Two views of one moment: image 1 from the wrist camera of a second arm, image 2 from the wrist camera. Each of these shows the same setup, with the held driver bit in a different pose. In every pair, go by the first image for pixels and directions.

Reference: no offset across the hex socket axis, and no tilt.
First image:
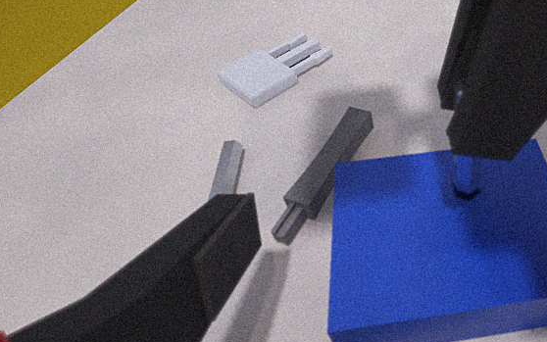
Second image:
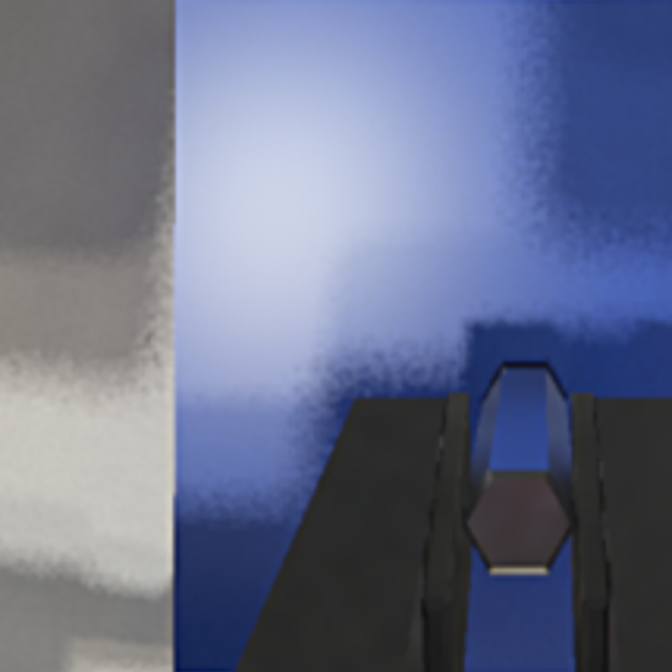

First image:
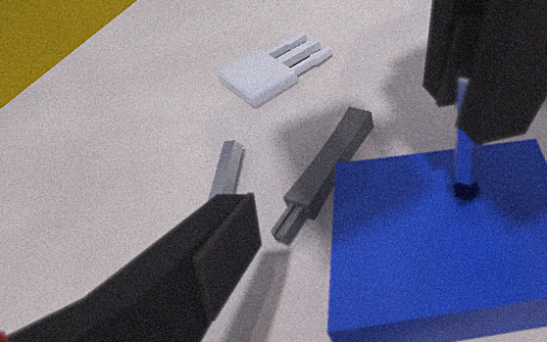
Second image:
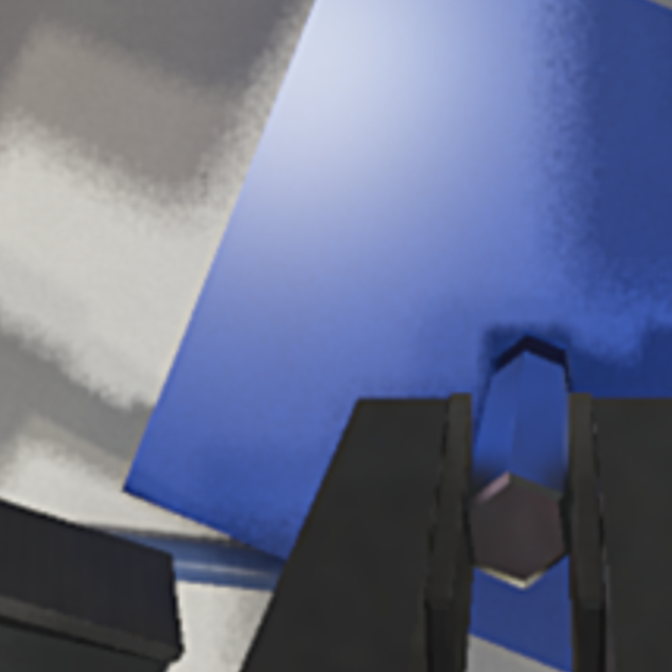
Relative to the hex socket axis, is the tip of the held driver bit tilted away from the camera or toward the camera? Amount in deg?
0°
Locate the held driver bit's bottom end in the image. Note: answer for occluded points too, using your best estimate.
(466, 175)

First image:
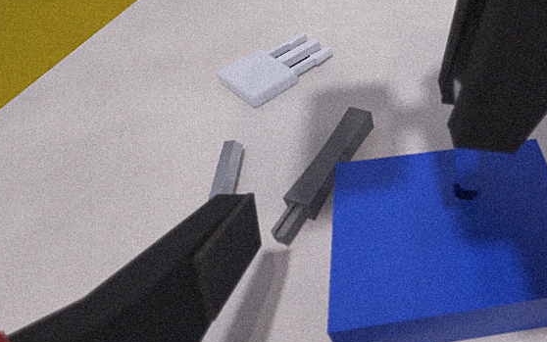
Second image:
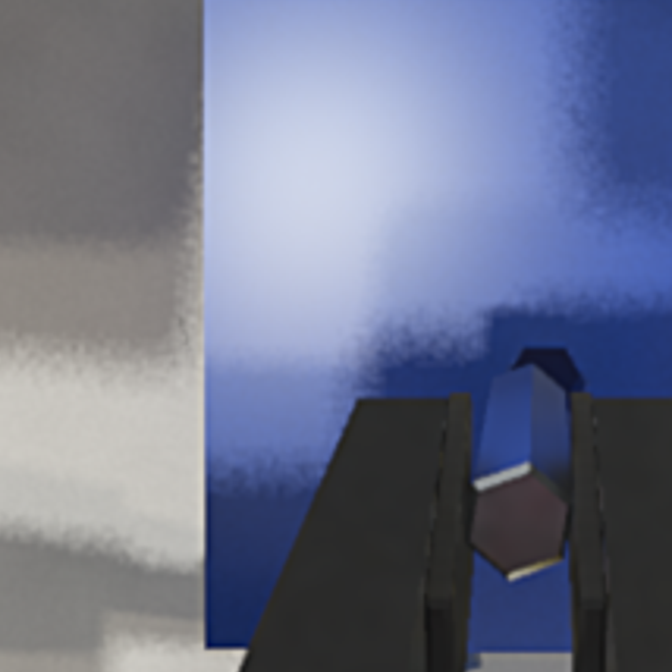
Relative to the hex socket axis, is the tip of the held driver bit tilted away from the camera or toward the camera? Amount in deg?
Toward, 1°
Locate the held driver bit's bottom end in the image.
(470, 181)

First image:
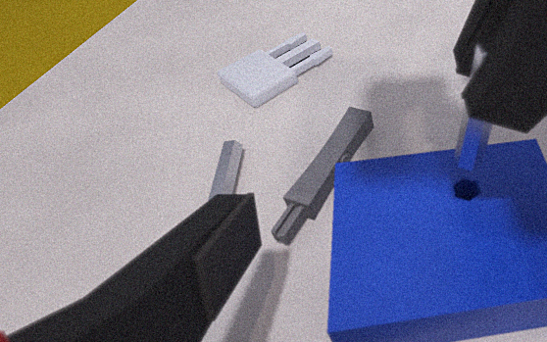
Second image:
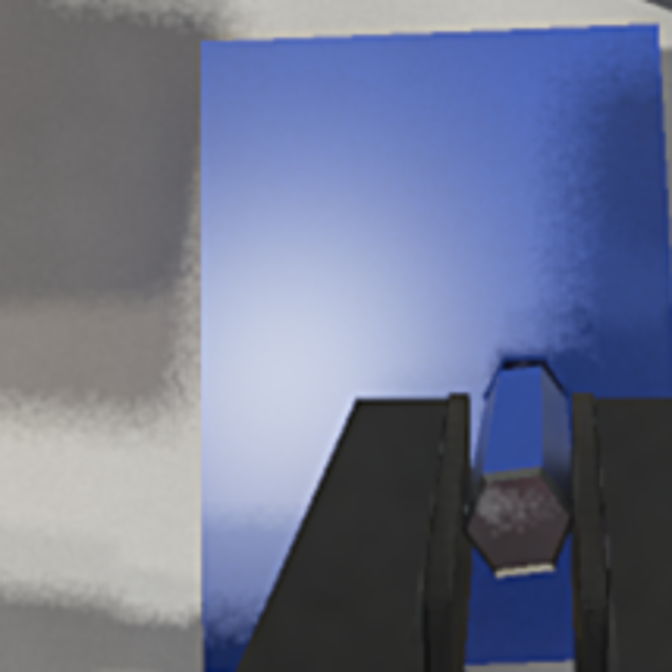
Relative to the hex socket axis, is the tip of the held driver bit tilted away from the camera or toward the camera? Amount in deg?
Toward, 2°
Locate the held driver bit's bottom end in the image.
(467, 160)

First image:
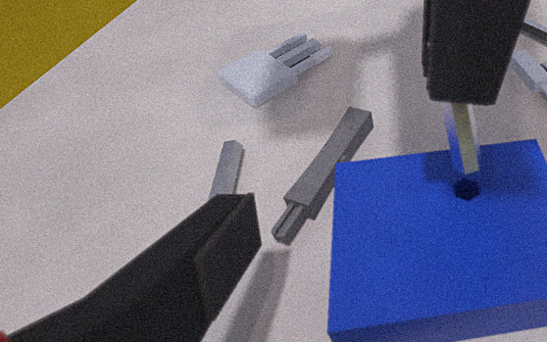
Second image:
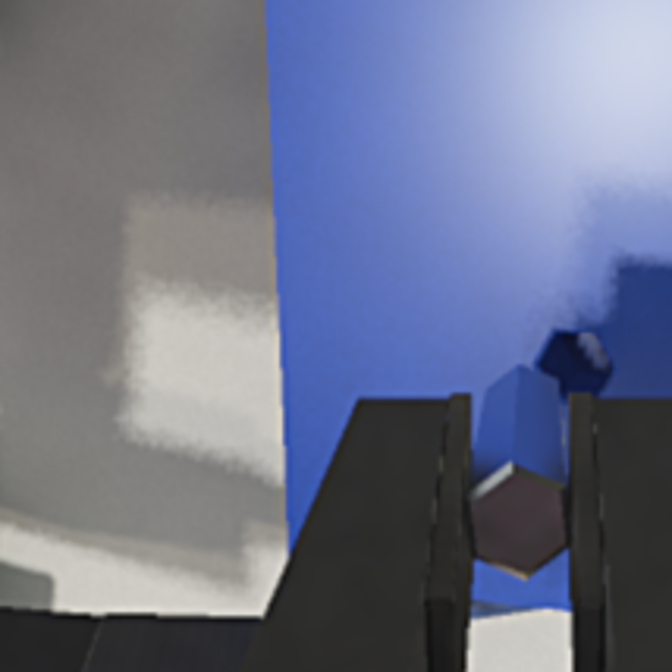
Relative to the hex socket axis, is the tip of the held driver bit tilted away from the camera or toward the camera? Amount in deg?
Toward, 15°
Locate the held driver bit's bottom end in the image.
(468, 166)
